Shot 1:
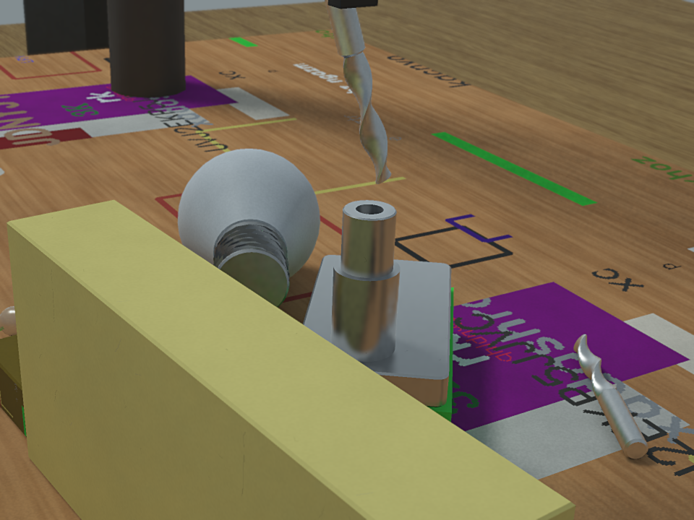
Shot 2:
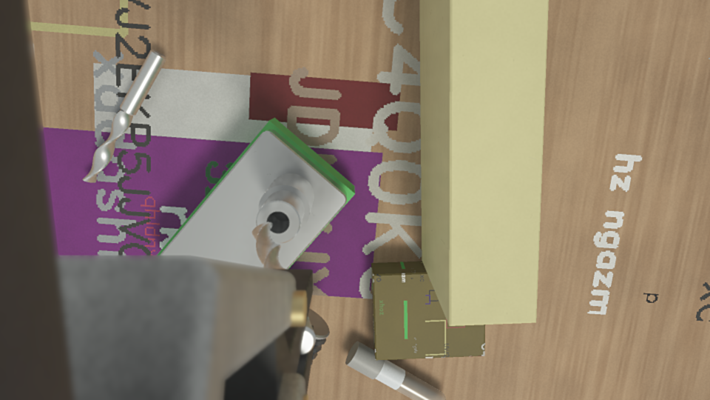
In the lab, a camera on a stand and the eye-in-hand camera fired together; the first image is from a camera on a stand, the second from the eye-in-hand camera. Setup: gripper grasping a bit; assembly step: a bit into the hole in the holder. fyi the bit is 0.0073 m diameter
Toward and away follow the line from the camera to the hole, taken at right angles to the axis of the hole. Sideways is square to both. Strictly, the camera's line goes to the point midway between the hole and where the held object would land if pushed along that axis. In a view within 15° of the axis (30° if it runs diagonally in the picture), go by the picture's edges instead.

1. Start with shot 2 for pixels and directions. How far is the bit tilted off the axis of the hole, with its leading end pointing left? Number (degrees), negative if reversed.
16
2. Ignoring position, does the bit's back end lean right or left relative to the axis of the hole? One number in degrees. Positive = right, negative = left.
16
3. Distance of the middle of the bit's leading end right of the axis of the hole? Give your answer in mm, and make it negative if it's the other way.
-4
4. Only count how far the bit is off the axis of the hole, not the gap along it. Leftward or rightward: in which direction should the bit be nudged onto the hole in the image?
Rightward
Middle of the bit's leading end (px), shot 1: (383, 178)
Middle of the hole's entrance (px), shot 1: (369, 209)
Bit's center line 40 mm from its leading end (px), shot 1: (349, 41)
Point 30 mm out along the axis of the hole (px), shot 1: (375, 104)
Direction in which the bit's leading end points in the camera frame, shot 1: [0.24, 0.86, 0.44]
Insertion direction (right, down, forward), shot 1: [-0.04, 0.91, 0.40]
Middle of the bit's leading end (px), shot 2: (262, 228)
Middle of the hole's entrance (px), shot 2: (278, 222)
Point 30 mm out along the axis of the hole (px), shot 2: (265, 249)
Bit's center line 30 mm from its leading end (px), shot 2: (275, 268)
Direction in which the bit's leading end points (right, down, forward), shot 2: [-0.27, -0.31, 0.91]
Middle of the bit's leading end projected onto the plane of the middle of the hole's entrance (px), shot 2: (266, 221)
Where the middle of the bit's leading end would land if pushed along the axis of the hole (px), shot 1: (381, 207)
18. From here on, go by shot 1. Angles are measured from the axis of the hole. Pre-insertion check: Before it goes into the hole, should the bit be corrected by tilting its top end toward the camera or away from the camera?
Its top end should be tilted 4° away from the camera.
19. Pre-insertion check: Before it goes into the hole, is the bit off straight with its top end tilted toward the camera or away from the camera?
Its top end is tilted 4° toward the camera.
